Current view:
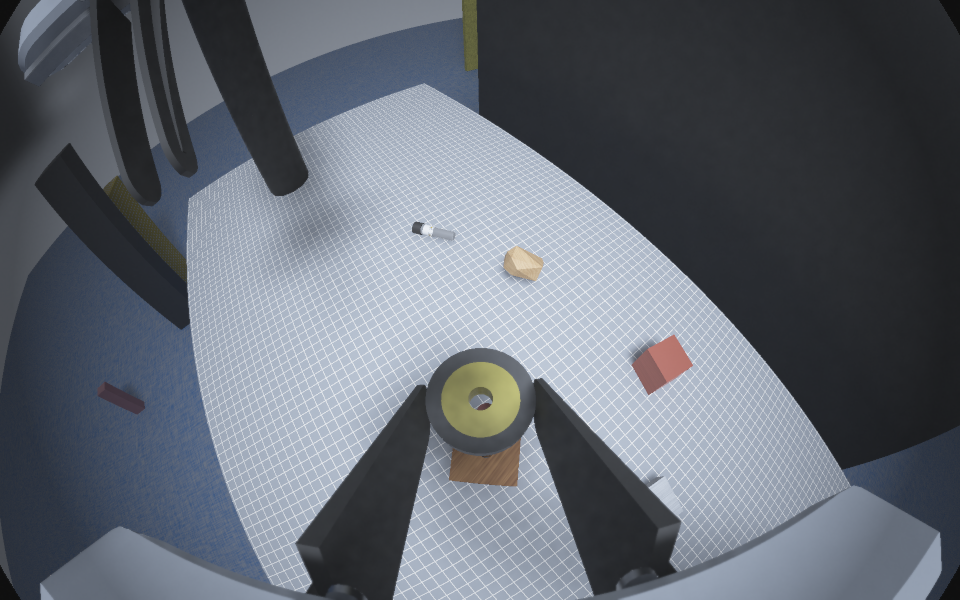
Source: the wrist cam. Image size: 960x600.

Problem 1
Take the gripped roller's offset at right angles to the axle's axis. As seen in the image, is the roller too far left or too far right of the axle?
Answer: Too far left
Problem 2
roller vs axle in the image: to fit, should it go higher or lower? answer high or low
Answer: low
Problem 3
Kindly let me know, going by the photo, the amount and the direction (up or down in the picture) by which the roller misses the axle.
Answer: Up, 3.0 mm
